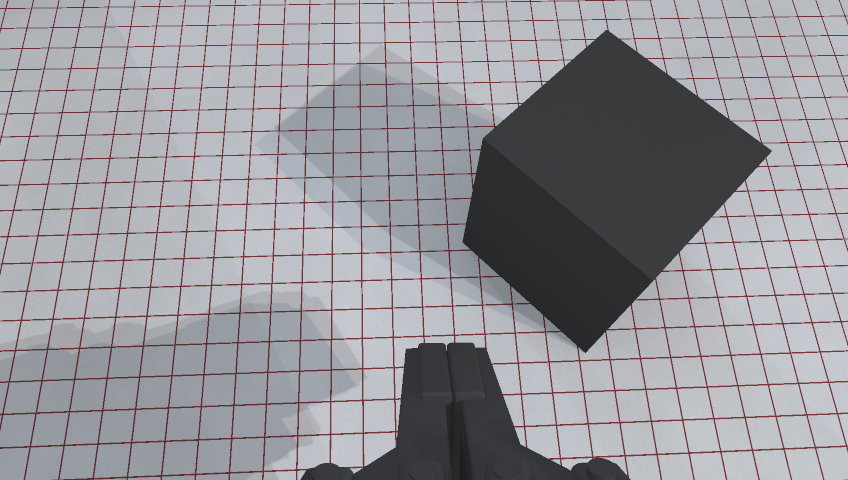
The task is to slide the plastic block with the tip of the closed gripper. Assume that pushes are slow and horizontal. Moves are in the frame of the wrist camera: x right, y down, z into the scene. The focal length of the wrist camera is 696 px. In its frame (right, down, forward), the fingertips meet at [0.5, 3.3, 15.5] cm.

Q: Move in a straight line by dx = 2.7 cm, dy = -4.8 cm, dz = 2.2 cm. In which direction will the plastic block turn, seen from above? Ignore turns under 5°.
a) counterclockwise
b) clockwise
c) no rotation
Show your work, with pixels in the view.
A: The push goes from [445, 387] to [549, 178].
In the view, it goes mostly up.
The center of mass is at [595, 203]. Projected to the push's height, it's at [601, 191].
The push's line passes left of the center of mass.
Pushing up, left of the center of mass, turns it clockwise.
Answer: b
